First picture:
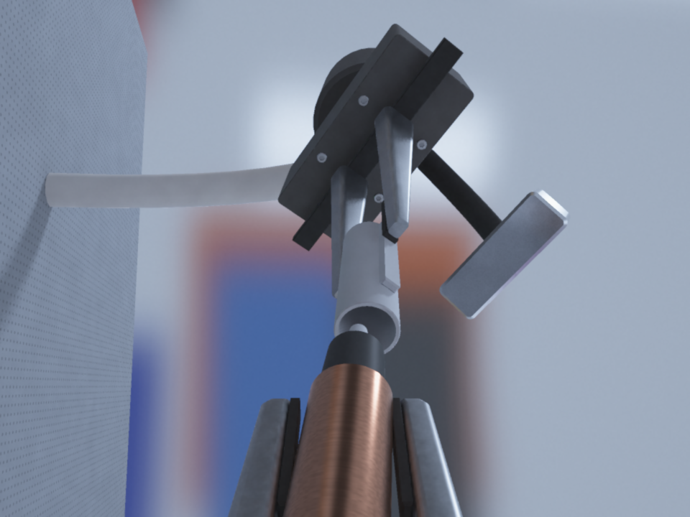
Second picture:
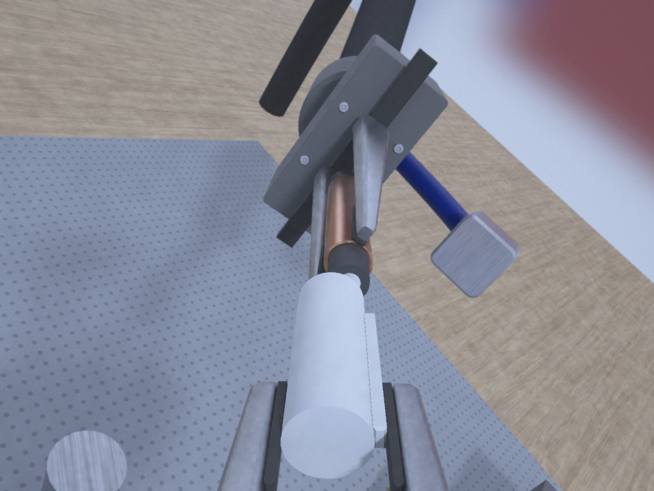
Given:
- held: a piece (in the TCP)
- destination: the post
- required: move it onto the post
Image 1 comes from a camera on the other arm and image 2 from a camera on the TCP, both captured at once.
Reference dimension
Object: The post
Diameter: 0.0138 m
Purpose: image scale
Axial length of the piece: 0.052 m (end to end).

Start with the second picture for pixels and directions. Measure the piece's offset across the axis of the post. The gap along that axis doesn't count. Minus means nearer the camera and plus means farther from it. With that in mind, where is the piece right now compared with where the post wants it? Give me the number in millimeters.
-5.8 mm
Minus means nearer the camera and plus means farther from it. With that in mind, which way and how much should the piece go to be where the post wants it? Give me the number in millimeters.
+5.8 mm
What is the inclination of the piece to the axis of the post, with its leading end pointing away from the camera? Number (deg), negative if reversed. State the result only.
-2
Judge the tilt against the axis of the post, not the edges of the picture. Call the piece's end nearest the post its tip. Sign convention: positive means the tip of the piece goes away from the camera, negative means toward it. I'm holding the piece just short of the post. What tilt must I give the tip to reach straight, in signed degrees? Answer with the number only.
2
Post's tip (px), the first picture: (358, 331)
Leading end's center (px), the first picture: (367, 331)
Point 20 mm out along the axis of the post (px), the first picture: (362, 291)
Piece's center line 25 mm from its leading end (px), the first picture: (368, 284)
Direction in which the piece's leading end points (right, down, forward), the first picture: [-0.04, 0.45, -0.89]
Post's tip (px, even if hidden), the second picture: (349, 298)
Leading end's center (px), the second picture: (331, 300)
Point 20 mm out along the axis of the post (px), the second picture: (351, 333)
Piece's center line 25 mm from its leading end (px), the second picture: (329, 356)
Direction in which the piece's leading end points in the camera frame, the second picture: [0.02, -0.43, 0.90]
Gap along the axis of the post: 12.9 mm
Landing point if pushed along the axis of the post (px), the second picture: (331, 279)
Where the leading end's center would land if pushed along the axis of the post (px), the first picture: (364, 359)
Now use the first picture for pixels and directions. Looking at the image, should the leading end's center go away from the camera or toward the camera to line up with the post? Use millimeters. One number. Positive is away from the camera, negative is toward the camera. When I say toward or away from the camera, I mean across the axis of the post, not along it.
-7.4
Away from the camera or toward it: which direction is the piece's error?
Away from the camera.
